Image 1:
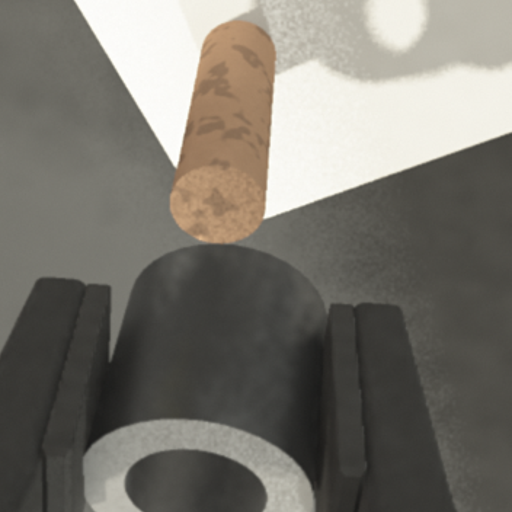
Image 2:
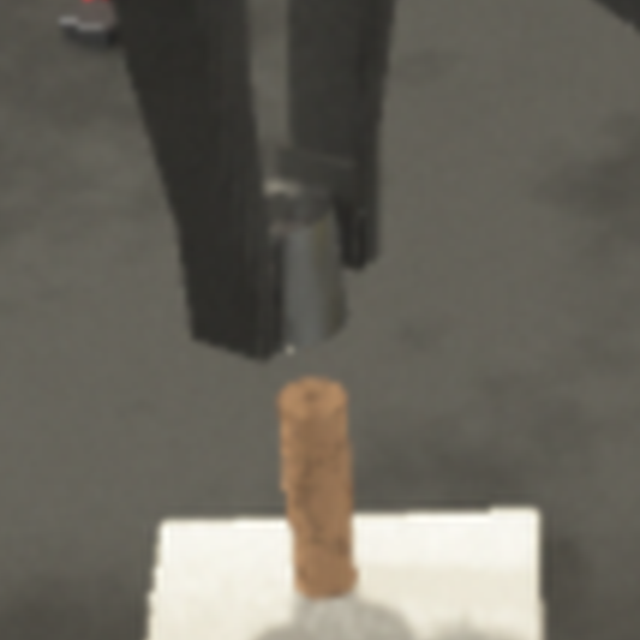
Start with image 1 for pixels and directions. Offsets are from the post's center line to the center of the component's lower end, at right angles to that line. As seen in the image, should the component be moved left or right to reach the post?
Left
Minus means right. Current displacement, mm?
-2 mm
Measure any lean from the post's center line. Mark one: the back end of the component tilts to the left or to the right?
left
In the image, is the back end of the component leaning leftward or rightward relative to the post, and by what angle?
Leftward, 3°
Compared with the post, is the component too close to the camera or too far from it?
Too far
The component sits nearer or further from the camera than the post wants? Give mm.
Further, 2 mm.
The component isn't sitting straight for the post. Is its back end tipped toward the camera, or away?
Away
